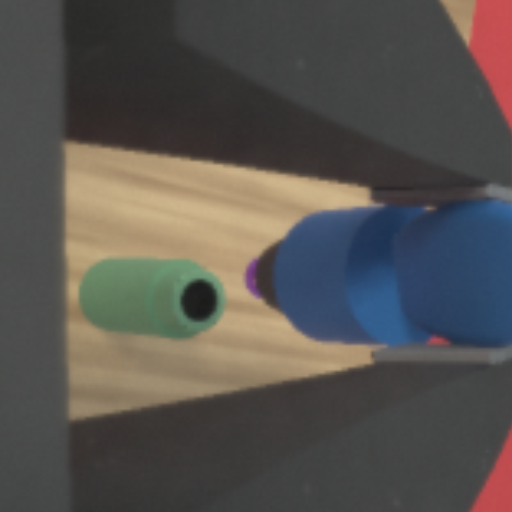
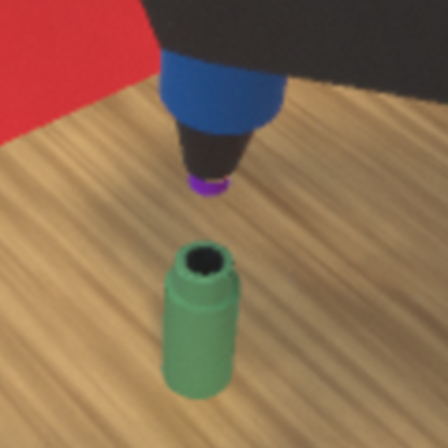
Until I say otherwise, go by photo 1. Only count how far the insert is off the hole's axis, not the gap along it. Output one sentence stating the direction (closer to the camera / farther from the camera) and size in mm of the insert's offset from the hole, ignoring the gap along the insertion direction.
The insert is 4.0 mm closer to the camera.
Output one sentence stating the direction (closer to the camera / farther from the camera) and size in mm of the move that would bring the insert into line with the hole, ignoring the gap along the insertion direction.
Move it 4.0 mm farther from the camera.
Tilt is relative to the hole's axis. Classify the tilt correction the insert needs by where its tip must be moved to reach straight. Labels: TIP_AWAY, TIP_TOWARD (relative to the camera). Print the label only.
TIP_TOWARD
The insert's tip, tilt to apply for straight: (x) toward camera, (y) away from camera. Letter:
x
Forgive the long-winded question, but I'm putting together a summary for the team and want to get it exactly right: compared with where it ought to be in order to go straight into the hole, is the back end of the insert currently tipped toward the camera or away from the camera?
Toward
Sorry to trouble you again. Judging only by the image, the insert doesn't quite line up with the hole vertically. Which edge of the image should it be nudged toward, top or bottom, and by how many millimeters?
Bottom, 5.2 mm
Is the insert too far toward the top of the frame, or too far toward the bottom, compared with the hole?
Too far toward the top
